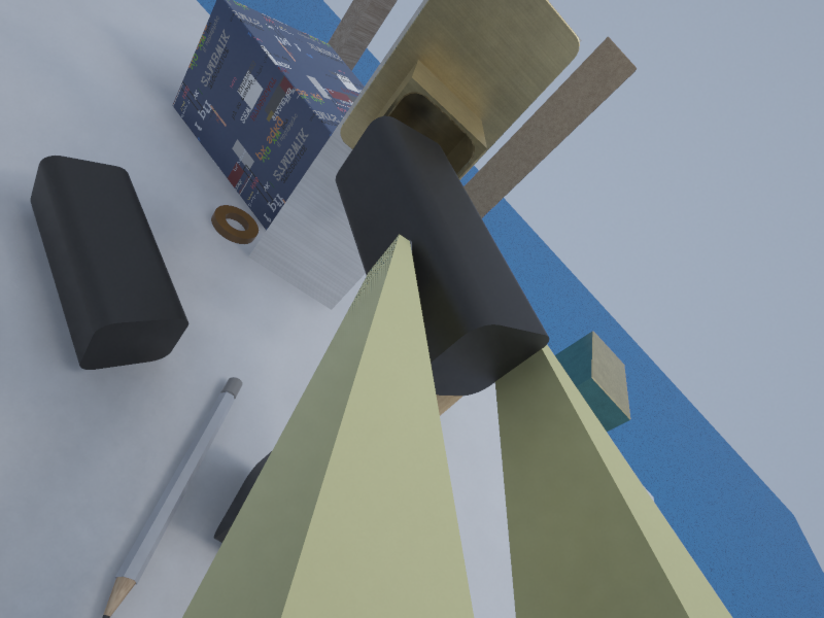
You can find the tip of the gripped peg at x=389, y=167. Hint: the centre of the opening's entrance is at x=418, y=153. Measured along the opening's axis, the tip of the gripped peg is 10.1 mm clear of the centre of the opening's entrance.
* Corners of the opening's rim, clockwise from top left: x=412, y=85, x=480, y=148, x=423, y=210, x=358, y=157
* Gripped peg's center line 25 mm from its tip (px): x=407, y=207
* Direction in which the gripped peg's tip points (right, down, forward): [-0.30, -0.80, 0.53]
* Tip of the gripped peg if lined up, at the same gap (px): x=416, y=161
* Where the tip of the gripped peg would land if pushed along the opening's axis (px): x=392, y=159

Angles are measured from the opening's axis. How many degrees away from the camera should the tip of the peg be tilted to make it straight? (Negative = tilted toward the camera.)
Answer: 12.4°

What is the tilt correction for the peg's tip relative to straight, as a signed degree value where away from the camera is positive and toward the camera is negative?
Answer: +12.4°

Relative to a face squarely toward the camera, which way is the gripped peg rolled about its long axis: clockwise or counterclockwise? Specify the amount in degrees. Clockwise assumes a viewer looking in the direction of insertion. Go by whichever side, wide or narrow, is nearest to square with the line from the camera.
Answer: 33.7 deg counterclockwise

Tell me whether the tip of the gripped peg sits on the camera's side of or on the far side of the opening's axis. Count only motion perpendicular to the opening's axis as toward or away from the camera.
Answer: Far side

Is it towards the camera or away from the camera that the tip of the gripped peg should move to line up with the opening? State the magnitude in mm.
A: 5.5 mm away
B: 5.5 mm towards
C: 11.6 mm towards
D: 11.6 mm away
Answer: B

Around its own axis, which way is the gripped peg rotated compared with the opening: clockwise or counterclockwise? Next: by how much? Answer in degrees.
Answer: 2.6 deg counterclockwise

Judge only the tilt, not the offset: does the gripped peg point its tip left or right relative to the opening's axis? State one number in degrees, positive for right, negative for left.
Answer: -25.4

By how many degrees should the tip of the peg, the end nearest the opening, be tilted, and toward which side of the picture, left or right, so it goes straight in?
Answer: 25.4° to the right
